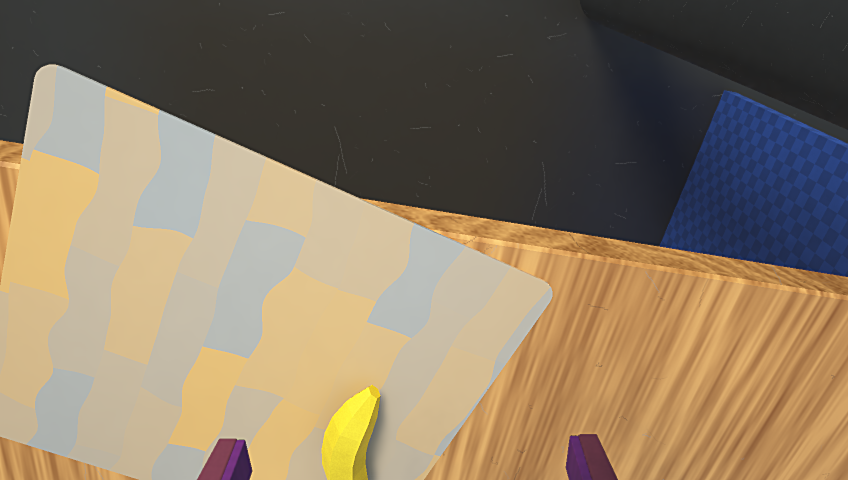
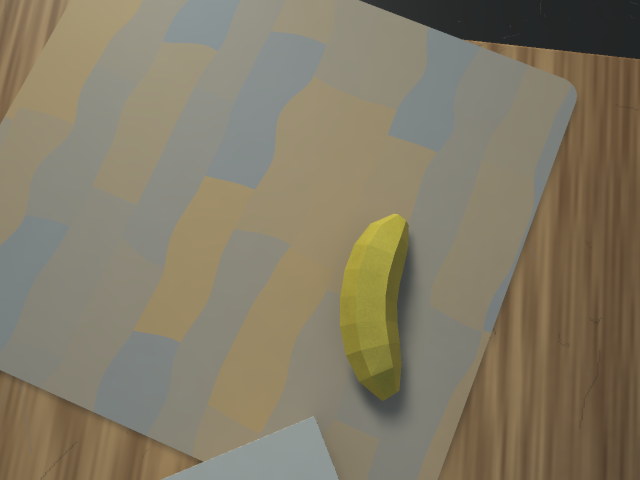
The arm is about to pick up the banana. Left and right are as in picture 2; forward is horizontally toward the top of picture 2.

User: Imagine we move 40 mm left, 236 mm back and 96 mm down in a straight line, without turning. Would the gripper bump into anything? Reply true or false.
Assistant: false
